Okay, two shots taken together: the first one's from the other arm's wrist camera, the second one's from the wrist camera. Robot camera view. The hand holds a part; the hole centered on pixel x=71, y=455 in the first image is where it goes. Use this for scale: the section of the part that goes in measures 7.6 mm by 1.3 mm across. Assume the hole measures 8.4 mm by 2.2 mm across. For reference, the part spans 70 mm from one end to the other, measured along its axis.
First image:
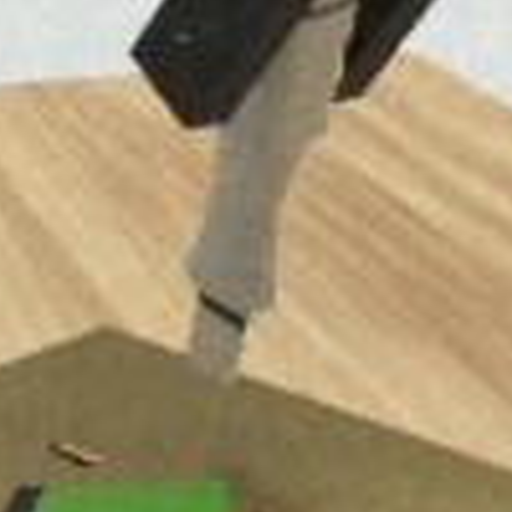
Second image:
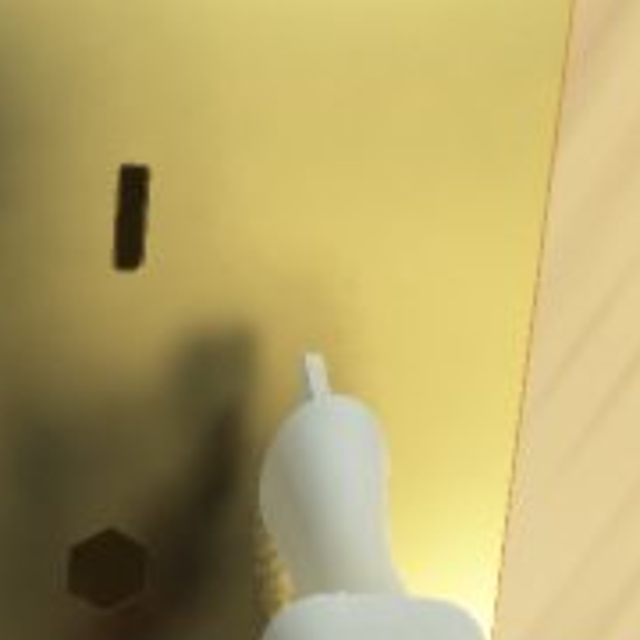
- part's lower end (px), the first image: (209, 374)
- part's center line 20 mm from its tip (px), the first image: (235, 248)
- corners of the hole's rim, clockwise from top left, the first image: (43, 448), (56, 443), (100, 461), (87, 467)
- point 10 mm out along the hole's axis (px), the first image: (67, 382)
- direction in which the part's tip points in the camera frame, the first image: [-0.22, 0.76, 0.62]
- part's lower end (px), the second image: (304, 384)
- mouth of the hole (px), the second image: (131, 218)
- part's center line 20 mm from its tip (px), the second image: (330, 519)
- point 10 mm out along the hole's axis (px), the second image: (146, 223)
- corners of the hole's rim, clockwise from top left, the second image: (121, 165), (147, 166), (140, 270), (114, 269)
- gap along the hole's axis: 10.3 mm
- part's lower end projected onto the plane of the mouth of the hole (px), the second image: (277, 367)
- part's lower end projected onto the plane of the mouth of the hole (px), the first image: (211, 448)
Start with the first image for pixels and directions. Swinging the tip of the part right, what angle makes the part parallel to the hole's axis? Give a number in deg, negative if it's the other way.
9.5
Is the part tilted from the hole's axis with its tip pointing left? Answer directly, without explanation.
yes
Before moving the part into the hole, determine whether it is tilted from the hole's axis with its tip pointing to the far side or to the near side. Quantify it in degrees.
17.7° to the far side
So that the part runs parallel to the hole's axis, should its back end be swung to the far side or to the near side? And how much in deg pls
17.7° to the far side
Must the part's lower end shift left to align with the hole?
yes
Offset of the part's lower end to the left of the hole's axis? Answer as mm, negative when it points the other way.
-17.7
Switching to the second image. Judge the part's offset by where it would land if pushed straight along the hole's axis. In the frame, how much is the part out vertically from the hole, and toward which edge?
12.2 mm, toward the bottom edge
